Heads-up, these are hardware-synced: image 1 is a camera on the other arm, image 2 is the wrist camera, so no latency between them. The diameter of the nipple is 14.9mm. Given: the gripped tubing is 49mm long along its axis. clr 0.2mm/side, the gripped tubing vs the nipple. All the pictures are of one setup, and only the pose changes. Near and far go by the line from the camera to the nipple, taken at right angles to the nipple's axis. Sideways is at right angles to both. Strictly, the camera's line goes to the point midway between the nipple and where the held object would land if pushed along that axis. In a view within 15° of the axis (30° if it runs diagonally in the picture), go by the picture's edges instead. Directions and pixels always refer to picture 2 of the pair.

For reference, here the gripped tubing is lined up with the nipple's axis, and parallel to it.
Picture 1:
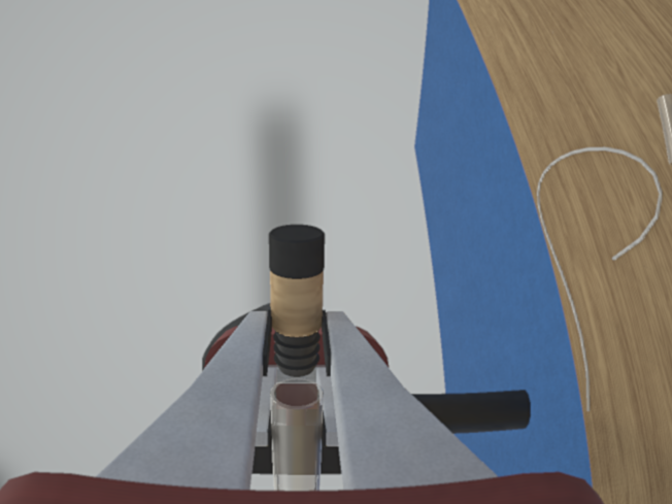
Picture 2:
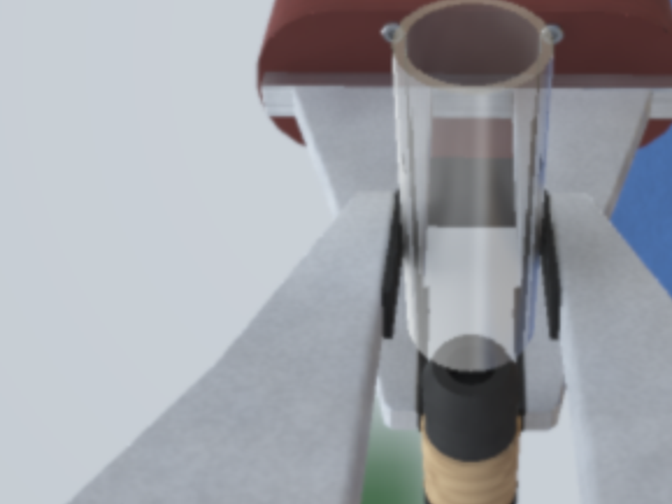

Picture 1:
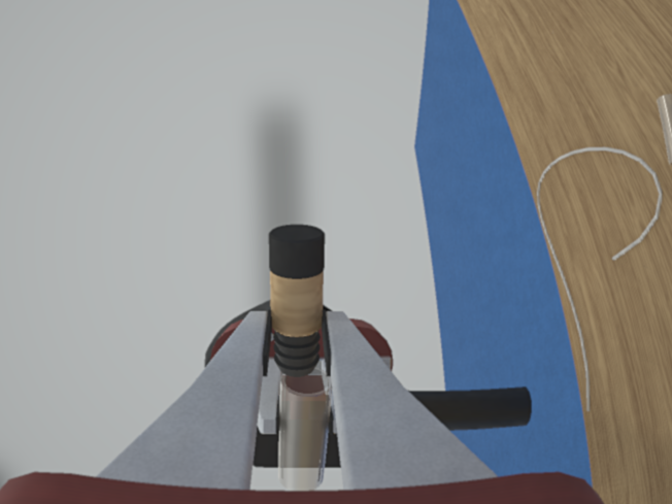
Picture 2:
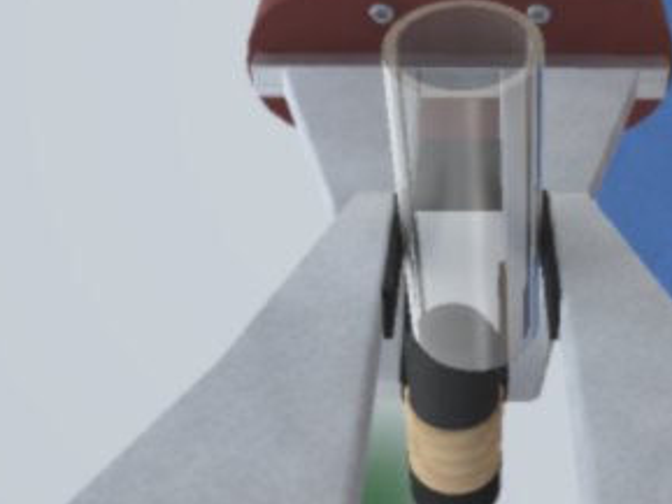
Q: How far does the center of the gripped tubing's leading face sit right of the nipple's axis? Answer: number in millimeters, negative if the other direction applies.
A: 3.3
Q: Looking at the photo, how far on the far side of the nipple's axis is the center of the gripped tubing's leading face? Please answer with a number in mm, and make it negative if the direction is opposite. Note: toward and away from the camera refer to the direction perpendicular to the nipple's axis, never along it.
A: -4.3
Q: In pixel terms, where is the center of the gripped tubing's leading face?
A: (475, 320)
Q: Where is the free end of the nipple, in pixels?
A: (453, 332)

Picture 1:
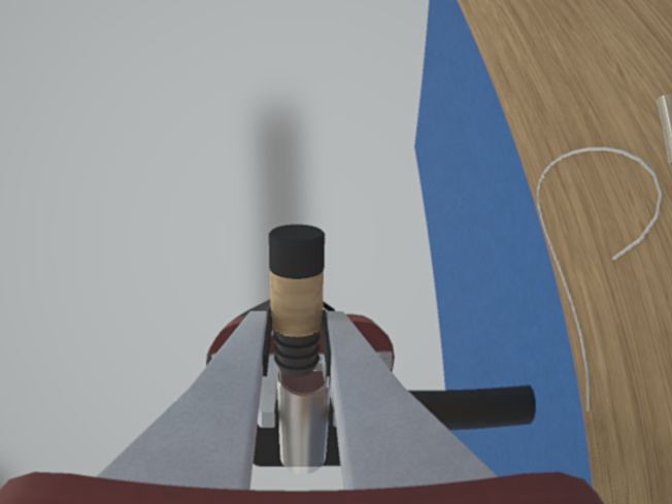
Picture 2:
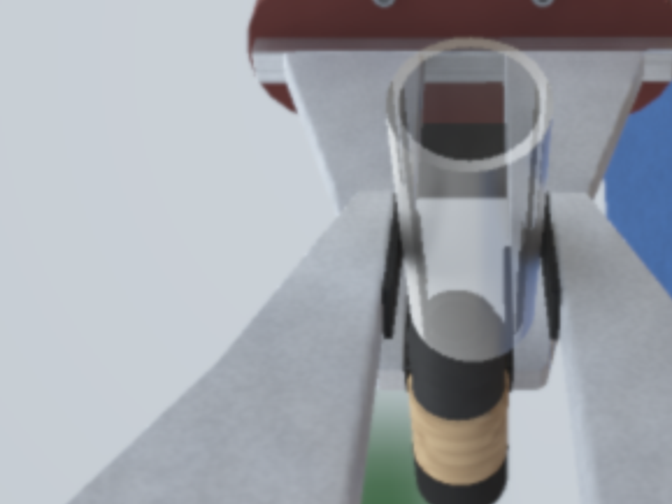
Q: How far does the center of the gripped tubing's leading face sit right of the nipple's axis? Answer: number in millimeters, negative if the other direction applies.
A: 2.4
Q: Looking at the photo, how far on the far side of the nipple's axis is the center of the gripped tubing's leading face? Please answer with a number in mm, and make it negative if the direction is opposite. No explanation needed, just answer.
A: 0.2
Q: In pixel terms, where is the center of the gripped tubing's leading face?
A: (472, 305)
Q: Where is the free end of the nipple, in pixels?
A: (456, 320)

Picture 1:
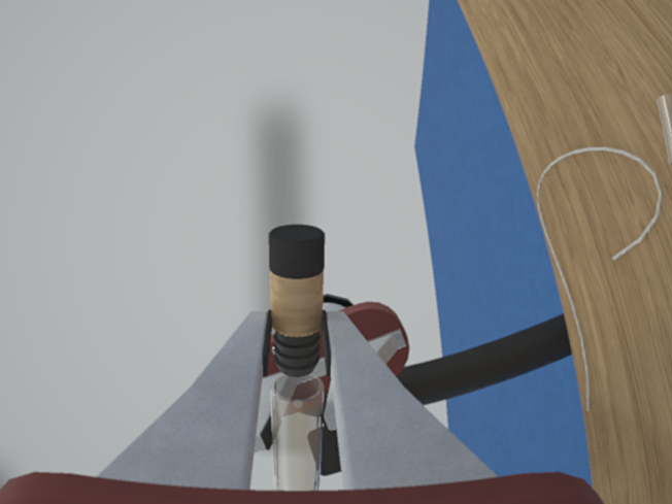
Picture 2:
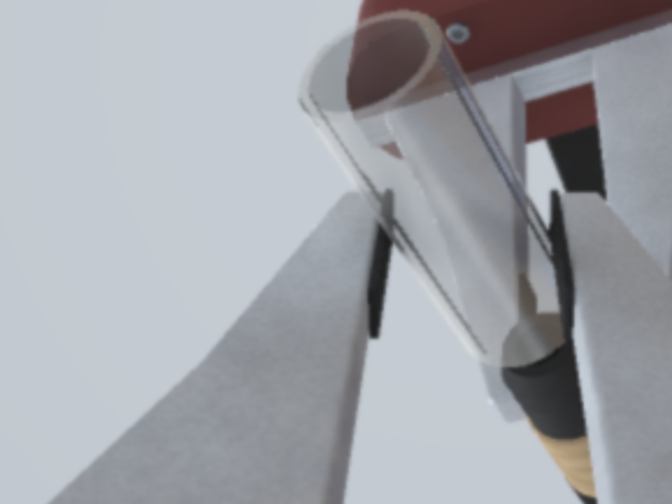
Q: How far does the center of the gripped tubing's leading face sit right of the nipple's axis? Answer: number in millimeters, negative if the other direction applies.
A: 0.1
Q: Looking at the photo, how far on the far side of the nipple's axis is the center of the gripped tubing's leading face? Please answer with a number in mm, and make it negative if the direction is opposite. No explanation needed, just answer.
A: -0.2
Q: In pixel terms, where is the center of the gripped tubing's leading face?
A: (521, 315)
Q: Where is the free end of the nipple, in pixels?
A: (538, 344)
